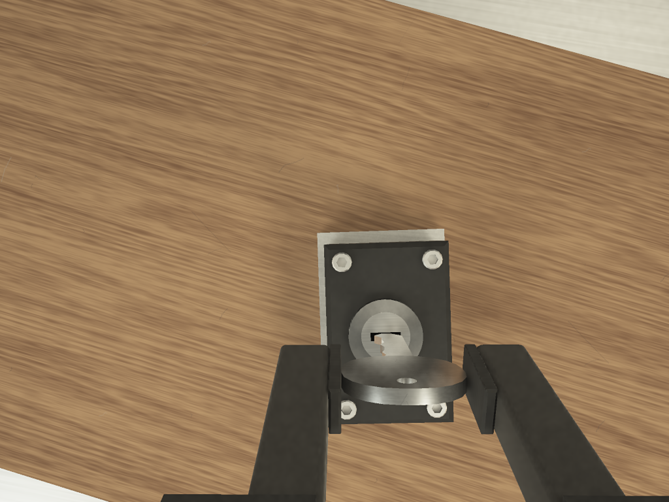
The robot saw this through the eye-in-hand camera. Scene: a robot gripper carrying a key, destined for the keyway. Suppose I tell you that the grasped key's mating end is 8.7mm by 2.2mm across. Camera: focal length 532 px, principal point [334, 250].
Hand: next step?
It's lined up and straight, so push it straight in.
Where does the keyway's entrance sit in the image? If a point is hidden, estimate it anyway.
[385, 336]
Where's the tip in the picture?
[386, 337]
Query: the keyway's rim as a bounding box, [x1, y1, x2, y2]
[370, 331, 401, 341]
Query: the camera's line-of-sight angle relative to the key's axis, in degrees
12
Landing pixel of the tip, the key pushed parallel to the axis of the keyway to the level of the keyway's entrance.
[385, 336]
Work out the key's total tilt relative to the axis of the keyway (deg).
2
